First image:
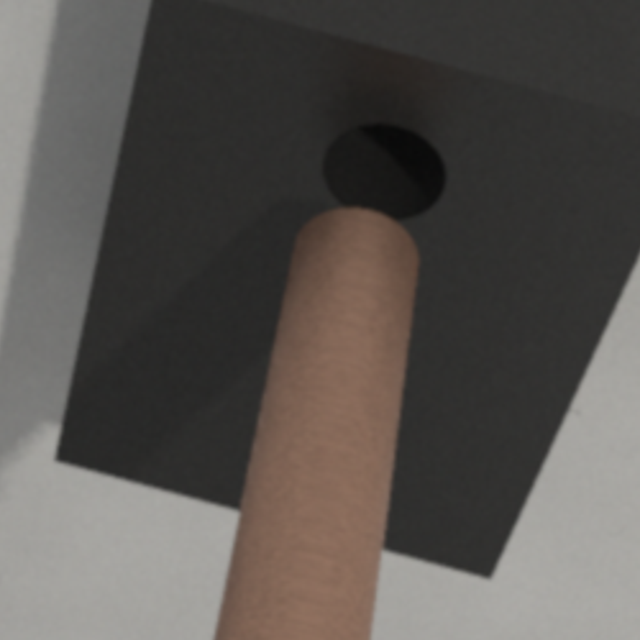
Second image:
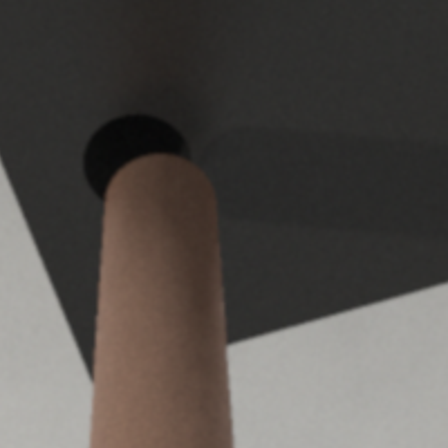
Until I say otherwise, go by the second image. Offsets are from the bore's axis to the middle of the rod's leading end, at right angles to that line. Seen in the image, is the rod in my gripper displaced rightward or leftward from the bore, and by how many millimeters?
Rightward, 3 mm
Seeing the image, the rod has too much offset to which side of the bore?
The right
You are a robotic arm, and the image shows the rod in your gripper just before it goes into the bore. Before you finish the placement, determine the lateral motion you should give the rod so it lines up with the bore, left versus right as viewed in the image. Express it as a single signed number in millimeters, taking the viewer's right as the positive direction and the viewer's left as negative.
-3 mm
